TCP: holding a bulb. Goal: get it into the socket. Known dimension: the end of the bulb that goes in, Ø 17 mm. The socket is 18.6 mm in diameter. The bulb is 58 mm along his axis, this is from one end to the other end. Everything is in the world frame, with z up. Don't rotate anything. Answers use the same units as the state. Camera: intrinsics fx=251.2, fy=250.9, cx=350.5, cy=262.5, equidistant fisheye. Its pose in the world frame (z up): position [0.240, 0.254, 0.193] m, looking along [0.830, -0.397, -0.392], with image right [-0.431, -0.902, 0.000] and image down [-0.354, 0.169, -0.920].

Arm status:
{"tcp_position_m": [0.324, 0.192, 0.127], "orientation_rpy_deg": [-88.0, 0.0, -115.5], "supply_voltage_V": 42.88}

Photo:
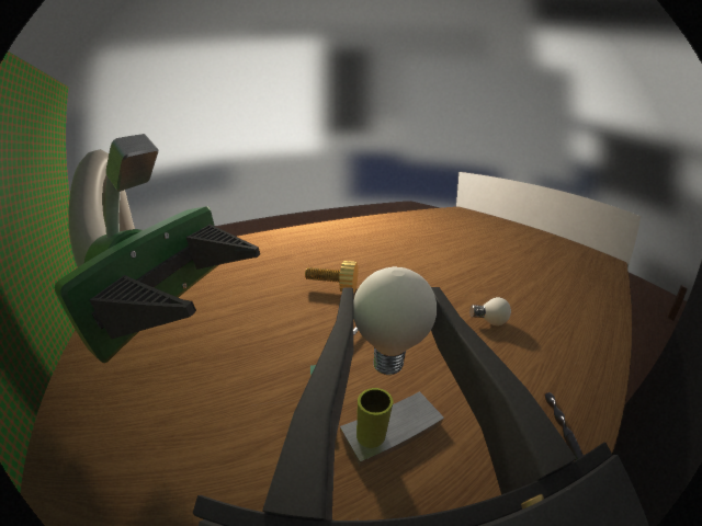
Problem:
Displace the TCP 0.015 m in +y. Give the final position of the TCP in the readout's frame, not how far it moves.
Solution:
[0.324, 0.207, 0.127]
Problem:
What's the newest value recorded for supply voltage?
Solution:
42.88 V
